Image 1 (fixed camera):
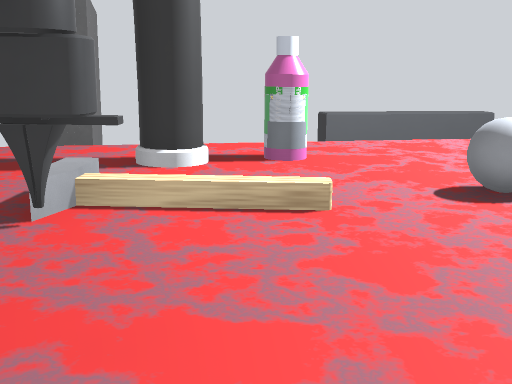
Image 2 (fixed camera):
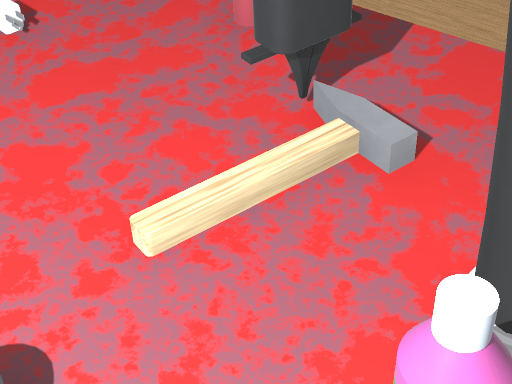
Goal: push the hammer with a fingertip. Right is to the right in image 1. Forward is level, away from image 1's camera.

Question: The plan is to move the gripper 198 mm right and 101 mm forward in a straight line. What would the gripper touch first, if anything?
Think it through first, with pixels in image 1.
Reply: Path of the gripper's tip: (38, 207) to (297, 183)
Height above the table: 12 mm to 12 mm
After 113 mm, a finger hits the hammer at (181, 180).
Answer: The hammer
